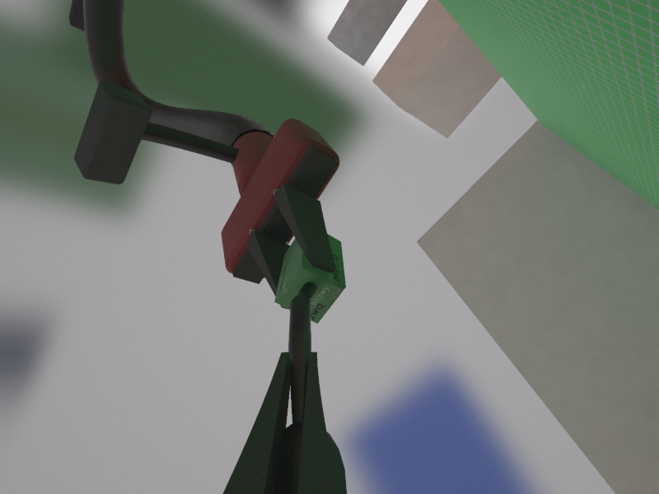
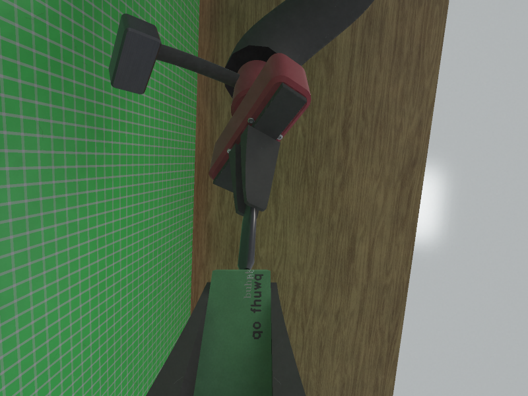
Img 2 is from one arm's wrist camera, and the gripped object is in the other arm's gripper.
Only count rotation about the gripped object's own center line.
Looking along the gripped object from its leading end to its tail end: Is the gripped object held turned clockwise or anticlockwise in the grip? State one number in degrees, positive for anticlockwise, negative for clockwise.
-13

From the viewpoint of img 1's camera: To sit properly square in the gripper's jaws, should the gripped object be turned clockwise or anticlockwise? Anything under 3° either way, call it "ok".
clockwise

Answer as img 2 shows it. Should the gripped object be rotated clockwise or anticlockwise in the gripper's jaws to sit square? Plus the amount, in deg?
anticlockwise, 13°

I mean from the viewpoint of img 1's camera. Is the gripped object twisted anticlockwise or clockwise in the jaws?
anticlockwise
